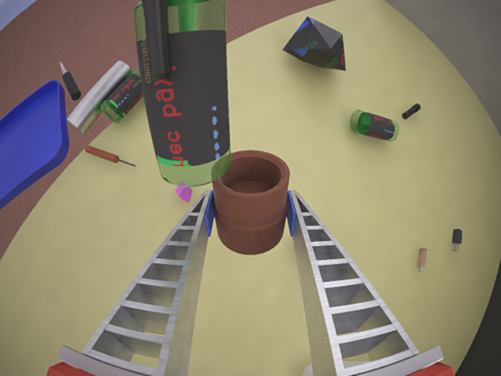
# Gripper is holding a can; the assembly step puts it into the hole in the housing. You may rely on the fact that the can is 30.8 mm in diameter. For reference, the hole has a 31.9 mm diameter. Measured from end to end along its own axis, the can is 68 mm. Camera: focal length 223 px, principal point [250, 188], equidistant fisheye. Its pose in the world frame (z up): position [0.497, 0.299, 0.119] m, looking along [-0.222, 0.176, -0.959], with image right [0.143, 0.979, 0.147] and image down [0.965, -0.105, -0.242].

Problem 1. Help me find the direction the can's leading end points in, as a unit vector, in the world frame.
[0.64, 0.03, -0.77]
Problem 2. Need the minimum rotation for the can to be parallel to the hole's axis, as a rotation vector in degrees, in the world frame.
[0, 3, 0]
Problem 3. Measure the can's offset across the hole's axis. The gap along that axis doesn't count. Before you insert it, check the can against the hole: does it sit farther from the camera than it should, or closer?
Closer
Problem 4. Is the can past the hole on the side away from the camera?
No
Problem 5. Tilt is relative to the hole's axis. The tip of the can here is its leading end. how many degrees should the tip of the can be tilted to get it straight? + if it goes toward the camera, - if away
-3°
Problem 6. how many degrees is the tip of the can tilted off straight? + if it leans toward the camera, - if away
+3°
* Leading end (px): [195, 168]
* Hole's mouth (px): [250, 170]
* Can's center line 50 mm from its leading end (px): [181, 46]
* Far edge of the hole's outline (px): [246, 154]
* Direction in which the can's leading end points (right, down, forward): [0.00, 0.80, 0.60]
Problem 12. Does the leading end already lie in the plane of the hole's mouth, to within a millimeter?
No
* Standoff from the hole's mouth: 13 mm
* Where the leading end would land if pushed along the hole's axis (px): [200, 190]
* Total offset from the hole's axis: 28 mm
